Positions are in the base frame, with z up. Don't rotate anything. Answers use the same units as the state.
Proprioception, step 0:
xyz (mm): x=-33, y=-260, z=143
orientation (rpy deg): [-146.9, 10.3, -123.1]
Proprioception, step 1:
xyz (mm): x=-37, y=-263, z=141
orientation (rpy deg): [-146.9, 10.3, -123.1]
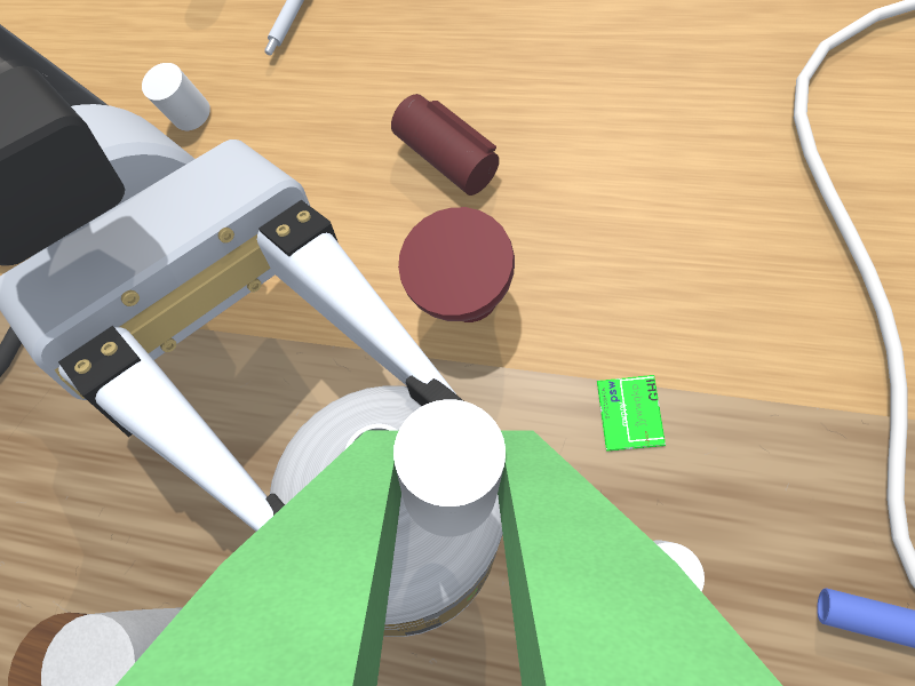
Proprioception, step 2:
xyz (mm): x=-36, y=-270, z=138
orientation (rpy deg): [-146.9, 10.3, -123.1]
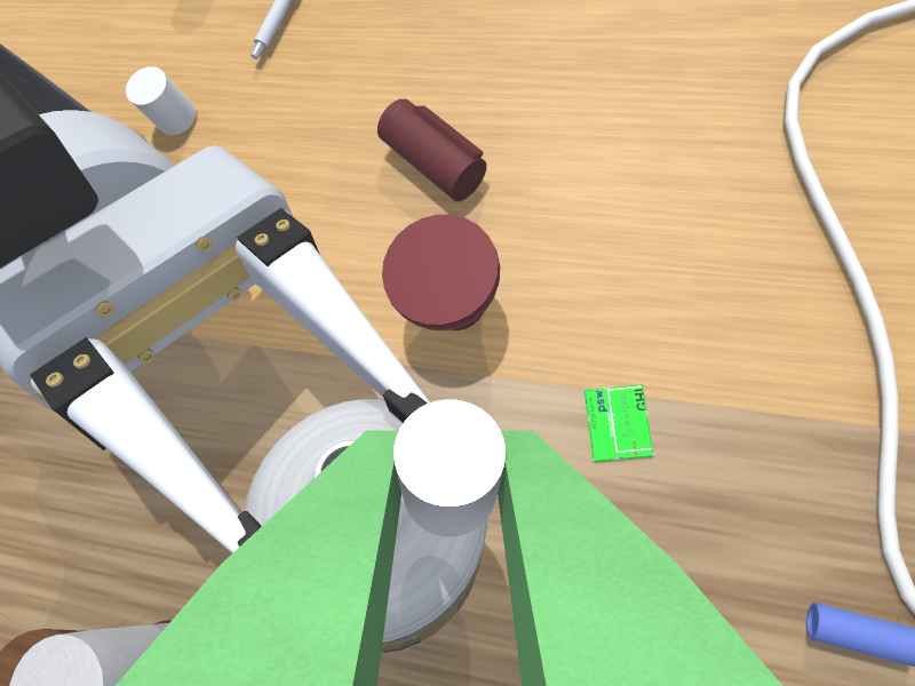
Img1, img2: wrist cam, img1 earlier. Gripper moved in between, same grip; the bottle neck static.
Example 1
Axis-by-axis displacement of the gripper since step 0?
x=-3, y=-10, z=-5
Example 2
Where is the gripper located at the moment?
x=-36, y=-270, z=138
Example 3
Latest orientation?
[-146.9, 10.3, -123.1]
